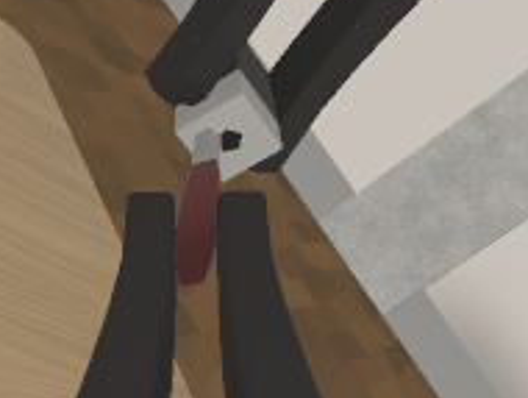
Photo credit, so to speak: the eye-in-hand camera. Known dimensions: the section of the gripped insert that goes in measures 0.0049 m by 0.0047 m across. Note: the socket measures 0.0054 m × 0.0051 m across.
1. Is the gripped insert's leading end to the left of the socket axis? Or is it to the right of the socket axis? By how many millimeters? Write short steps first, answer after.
Tip at x=208, y=139, socket at x=229, y=140
Gap along the axis ≈ 11.9 mm
Pushed straight in, it lands at x=205, y=107
Its miss has a component of 20.6 px to the left
Scale that way ≈ 5.17 px/mm
Offset = 20.6 / 5.17 = 4.0 mm
Final answer: Left, 4.0 mm
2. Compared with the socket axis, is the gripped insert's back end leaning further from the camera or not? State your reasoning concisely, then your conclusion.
If it were straight, the gripped insert would be seen about 31° from end-on
It's seen about 23° from end-on
Its back end leans 31 - 23 = 8° nearer to the camera, so its tip points further from the camera
Final answer: No
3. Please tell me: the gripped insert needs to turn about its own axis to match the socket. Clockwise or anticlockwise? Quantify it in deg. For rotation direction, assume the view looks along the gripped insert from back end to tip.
Hard to tell from this view: probably between 3° anticlockwise and 34° anticlockwise. A closer look or another angle would help.
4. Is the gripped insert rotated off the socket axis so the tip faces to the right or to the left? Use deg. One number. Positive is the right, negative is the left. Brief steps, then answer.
Tip at x=208, y=139
50 mm back along its center line: x=192, y=272
If it were straight, that would be at x=222, y=313
The difference has a component of 25.5 px to the left
At about 6.76 px/mm, that's 25.5 / 6.76 = 3.8 mm
Its back end leans asin(3.8 / 50) = 4° that way, so its tip points to the right
Final answer: +4
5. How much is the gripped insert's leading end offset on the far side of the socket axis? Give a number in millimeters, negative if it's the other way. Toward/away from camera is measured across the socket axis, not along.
-8.0
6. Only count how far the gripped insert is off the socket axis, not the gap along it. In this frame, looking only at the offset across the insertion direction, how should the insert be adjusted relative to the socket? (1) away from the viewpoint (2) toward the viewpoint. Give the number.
1
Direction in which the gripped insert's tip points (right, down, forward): [0.10, -0.49, 0.87]
